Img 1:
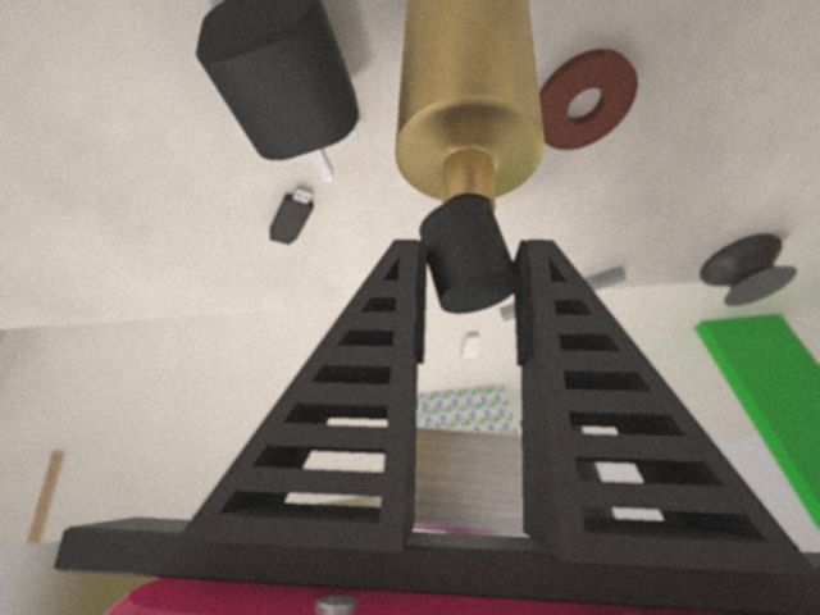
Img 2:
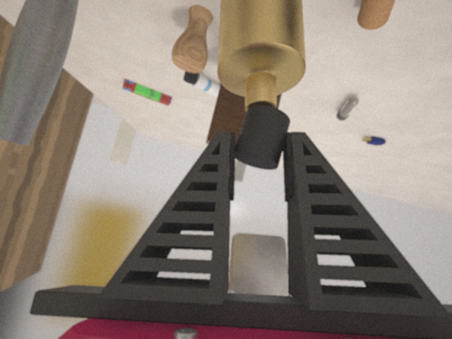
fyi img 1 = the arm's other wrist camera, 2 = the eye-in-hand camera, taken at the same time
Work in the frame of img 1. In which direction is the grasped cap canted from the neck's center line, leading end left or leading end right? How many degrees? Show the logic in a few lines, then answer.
Leading end at x=455, y=222
10 mm back along its center line: x=469, y=263
If it were straight, that would be at x=455, y=264
The difference has a component of 13.7 px right
At about 5.1 px/mm, that's 13.7 / 5.1 = 2.7 mm
Its rear end leans asin(2.7 / 10) = 16° that way, so its leading end points left
Answer: Left, 16 degrees
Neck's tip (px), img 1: x=468, y=209
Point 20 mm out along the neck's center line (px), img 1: x=469, y=295
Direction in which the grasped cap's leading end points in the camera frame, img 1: [-0.22, -0.87, 0.43]
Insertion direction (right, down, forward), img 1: [0.04, -0.91, 0.42]
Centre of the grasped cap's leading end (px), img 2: x=268, y=116
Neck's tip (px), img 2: x=260, y=109
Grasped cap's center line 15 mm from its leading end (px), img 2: x=256, y=155
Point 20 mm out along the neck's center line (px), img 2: x=260, y=161
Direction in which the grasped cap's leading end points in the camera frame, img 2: [0.30, -0.93, 0.22]
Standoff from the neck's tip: 3.2 mm
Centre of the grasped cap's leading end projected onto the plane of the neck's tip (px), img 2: x=268, y=108
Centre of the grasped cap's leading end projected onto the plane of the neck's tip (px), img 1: x=455, y=210
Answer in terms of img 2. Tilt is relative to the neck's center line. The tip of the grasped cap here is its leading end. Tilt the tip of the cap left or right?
Left
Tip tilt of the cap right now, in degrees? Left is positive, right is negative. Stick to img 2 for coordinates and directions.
-15°
